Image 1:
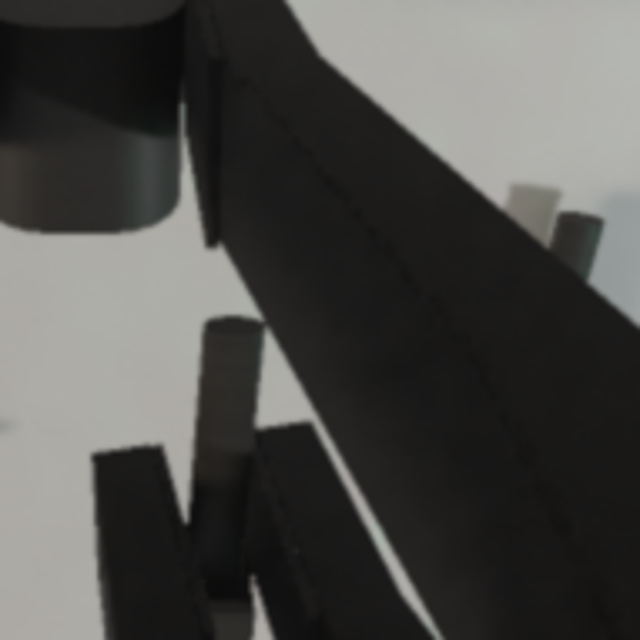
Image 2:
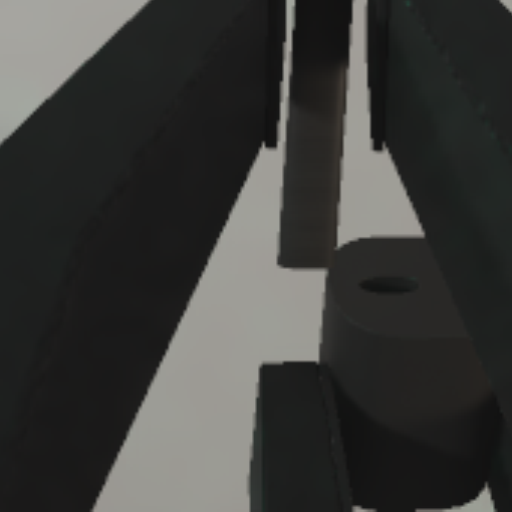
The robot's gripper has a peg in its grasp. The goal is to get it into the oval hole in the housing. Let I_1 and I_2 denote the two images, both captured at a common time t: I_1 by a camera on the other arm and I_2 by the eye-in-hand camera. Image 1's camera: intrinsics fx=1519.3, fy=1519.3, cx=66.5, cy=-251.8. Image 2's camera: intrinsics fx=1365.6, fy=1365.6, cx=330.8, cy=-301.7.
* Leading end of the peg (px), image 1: x=234, y=325
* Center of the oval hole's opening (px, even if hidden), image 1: x=111, y=181
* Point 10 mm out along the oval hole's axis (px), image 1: x=110, y=251
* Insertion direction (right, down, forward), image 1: [0.00, -0.96, -0.28]
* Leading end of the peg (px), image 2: x=306, y=264
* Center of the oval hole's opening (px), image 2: x=389, y=283
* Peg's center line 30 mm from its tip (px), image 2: x=322, y=30
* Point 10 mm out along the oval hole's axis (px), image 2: x=395, y=219
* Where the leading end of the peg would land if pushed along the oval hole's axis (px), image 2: x=299, y=344
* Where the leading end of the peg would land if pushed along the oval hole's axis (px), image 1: x=237, y=240
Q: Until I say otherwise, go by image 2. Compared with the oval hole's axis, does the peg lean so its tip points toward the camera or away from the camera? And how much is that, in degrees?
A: Toward, 11°
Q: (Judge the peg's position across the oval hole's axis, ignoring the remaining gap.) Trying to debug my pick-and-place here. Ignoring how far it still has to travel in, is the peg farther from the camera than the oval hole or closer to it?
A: Closer
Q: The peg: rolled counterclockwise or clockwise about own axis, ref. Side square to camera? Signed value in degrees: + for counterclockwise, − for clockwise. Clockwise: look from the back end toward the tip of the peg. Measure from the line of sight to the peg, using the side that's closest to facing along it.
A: 9
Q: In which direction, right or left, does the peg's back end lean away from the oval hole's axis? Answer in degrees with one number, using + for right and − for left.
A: -1
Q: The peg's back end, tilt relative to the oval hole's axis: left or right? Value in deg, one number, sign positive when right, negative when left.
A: -1
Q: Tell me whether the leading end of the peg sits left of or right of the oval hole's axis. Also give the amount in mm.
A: Left, 11.3 mm
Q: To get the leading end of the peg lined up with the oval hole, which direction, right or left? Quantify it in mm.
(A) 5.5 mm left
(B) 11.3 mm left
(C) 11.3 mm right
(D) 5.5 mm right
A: C
